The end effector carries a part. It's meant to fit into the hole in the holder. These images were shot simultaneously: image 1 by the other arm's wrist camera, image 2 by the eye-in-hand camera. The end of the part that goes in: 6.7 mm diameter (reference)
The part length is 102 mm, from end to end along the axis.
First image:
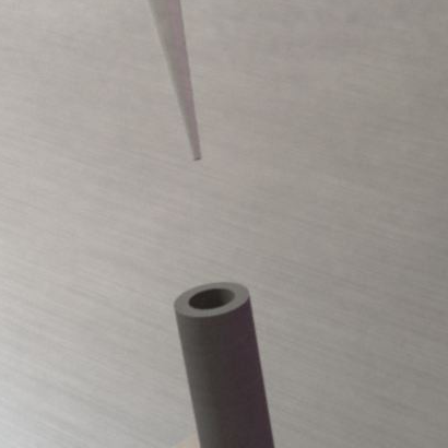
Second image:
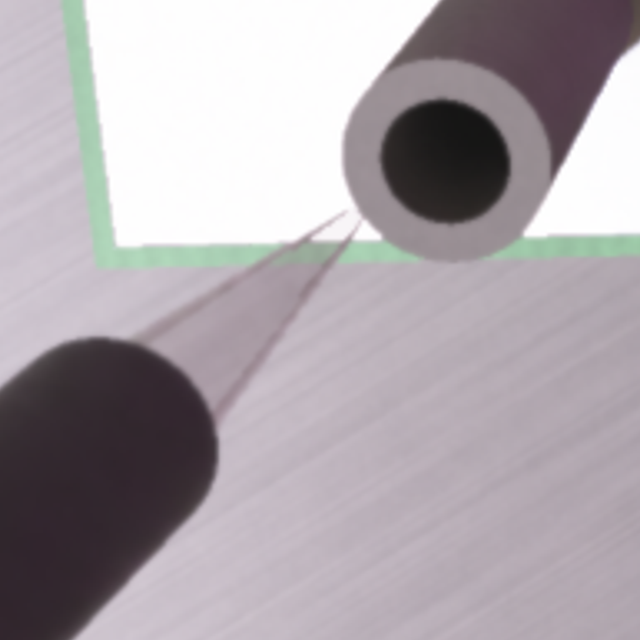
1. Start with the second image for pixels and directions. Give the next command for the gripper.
Swing the part's rear end 5° right, pivoting on its tip. Move the part 1 mm right and 3 mm down in the image. Then push it straight in.

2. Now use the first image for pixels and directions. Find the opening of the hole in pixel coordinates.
x=211, y=298

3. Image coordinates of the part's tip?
x=197, y=159

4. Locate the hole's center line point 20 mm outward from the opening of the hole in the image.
x=191, y=184

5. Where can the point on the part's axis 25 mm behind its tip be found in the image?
x=164, y=6

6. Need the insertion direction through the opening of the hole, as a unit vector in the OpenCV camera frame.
[0.16, 0.96, 0.23]

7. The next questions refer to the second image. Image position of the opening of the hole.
x=445, y=161

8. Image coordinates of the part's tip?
x=350, y=220

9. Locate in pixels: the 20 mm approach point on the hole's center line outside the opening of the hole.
x=387, y=250

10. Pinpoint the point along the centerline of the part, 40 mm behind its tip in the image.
x=95, y=455

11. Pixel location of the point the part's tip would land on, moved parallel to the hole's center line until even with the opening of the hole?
x=422, y=119

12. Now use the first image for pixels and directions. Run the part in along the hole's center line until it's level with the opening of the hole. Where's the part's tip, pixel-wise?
x=220, y=291
